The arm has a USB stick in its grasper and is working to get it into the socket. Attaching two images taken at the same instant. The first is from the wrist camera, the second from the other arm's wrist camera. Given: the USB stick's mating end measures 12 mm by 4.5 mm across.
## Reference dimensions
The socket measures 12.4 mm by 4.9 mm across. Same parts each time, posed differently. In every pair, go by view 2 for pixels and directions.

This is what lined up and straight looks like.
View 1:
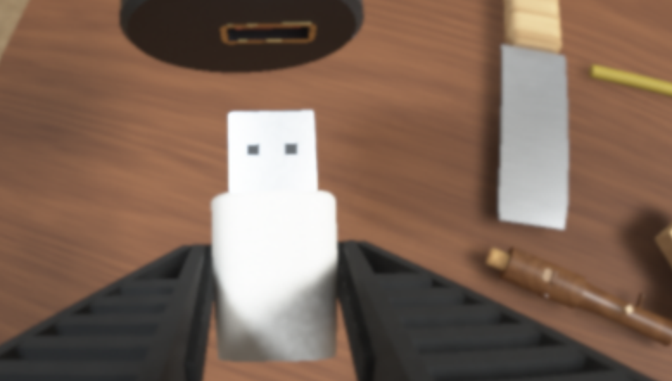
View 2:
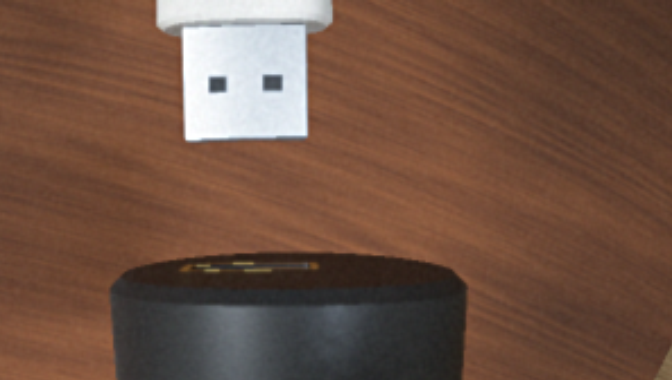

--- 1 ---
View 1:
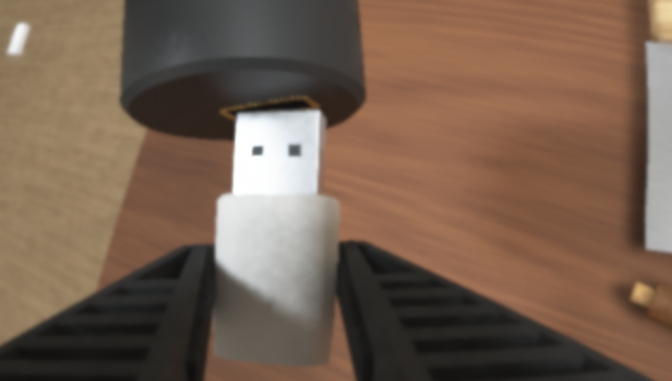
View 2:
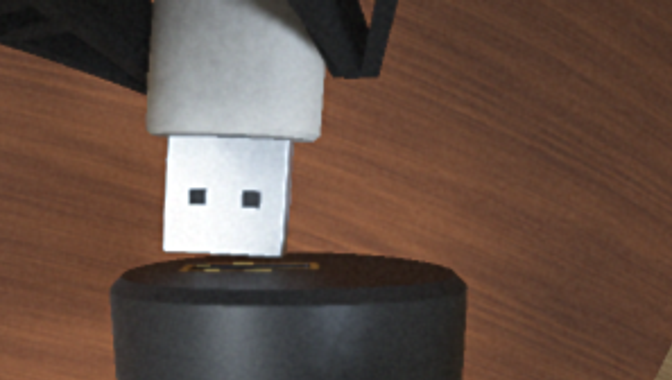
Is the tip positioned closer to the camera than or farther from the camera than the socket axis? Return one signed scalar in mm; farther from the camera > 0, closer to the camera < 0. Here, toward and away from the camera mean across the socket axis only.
-1

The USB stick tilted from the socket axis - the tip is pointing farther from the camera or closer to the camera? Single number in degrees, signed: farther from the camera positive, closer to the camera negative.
-0.6
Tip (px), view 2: x=225, y=253
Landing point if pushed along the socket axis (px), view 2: x=225, y=268

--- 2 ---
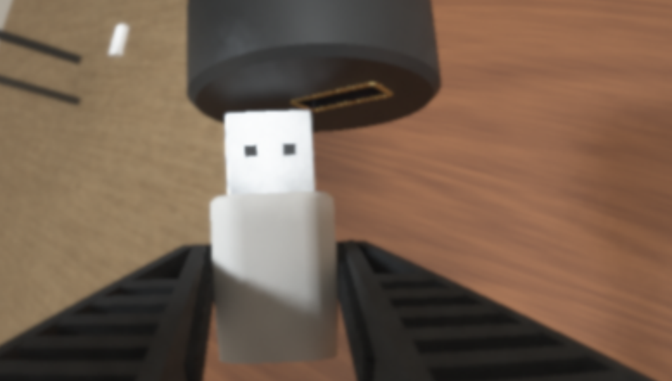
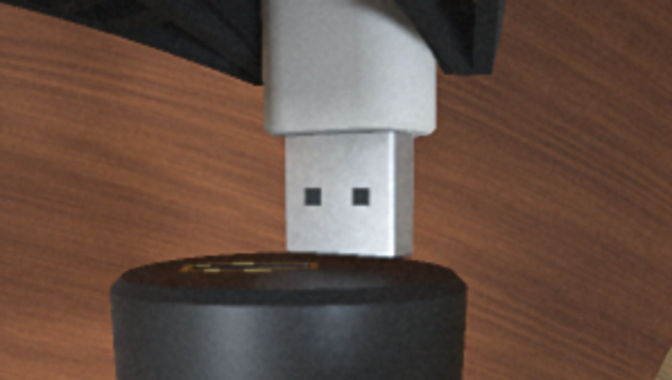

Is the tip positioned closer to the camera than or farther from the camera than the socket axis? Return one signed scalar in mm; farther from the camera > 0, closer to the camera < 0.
-4

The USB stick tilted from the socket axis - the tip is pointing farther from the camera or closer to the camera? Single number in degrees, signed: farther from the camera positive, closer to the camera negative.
-1.2
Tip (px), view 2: x=348, y=253
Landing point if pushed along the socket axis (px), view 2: x=348, y=270

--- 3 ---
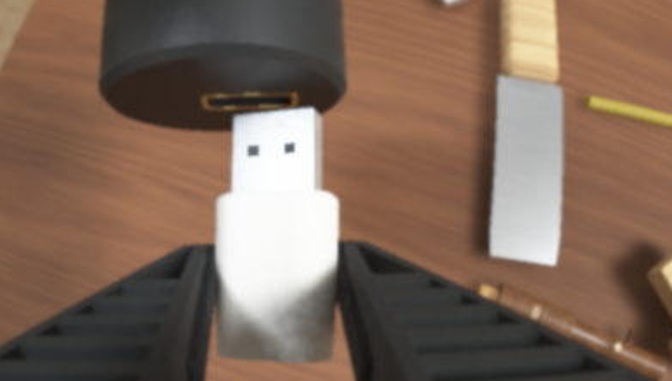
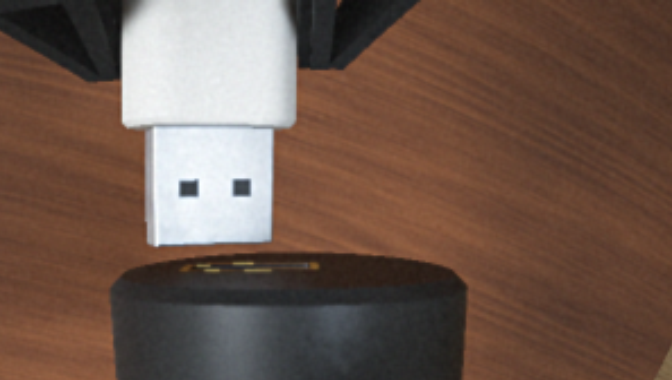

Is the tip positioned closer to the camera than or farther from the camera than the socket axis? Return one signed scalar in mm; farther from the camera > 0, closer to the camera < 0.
-1

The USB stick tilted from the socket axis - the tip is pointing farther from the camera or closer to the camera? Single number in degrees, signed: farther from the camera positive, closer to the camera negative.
0.1
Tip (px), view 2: x=209, y=243
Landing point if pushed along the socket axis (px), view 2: x=210, y=269
